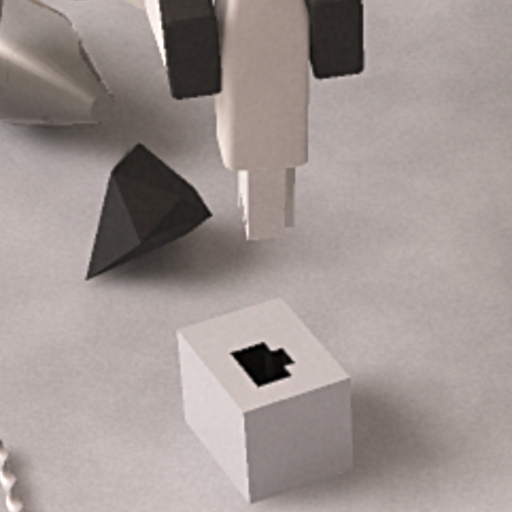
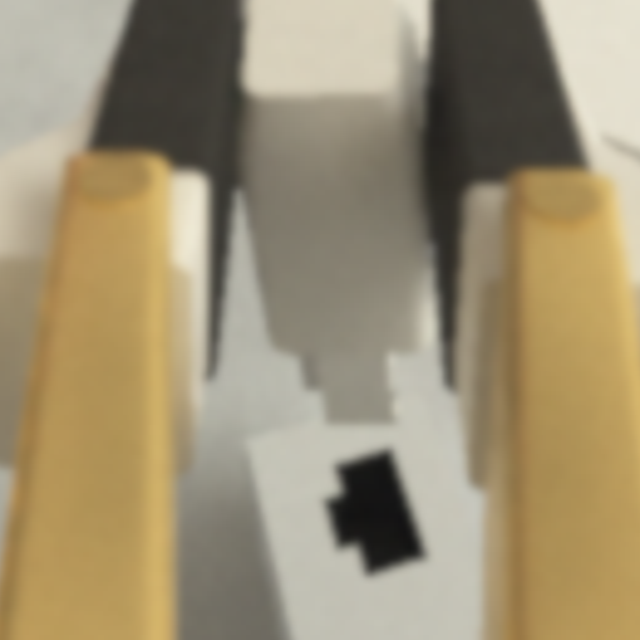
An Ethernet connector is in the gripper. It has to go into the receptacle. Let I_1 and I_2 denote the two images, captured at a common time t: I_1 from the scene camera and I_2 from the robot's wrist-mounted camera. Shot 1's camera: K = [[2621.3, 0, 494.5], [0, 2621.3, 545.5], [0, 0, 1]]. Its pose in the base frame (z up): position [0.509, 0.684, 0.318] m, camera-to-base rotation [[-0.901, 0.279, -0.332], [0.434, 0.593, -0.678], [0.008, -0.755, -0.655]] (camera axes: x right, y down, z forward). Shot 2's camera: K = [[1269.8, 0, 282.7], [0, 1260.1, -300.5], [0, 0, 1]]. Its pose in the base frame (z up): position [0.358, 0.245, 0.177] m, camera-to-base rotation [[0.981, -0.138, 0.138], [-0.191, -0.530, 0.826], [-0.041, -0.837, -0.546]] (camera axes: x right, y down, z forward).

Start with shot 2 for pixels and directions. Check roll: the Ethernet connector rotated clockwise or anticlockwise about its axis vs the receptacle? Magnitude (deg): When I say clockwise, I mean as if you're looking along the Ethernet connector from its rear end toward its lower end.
17 degrees clockwise
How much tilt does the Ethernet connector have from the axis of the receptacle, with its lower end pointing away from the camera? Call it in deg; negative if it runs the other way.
1
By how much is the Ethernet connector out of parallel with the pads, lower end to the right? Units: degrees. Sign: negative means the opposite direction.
6
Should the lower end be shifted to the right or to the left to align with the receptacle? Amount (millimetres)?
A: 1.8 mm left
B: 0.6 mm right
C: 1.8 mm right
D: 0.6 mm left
C
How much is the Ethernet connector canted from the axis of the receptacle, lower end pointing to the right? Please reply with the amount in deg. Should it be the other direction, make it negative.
3
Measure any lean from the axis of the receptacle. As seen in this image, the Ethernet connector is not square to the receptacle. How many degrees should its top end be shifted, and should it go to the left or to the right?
3 degrees, to the right
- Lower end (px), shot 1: (261, 222)
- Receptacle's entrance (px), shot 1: (260, 364)
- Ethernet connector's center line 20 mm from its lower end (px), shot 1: (261, 124)
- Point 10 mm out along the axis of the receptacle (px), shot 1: (258, 320)
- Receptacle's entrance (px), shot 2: (379, 509)
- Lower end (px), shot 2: (360, 366)
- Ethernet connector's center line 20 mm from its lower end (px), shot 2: (346, 250)
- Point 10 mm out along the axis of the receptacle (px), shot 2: (379, 465)
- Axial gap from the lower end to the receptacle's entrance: 31.0 mm
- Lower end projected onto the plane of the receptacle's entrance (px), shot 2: (362, 516)
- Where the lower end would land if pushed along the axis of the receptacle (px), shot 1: (270, 360)
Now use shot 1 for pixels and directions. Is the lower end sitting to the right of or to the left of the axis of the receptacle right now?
Right
